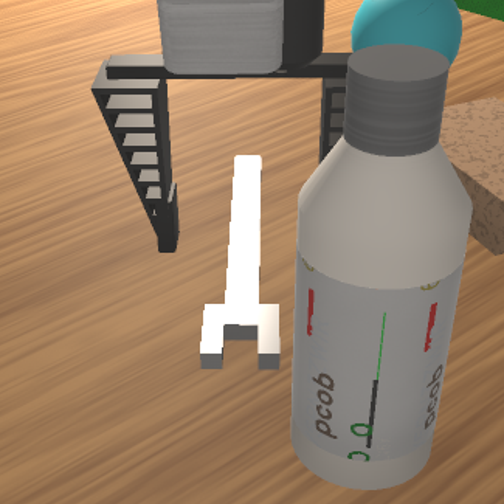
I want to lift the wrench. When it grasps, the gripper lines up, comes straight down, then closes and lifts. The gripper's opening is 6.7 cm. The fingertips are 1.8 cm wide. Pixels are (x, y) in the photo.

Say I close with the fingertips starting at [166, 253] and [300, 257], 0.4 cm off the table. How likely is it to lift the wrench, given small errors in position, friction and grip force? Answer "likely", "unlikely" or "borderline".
likely
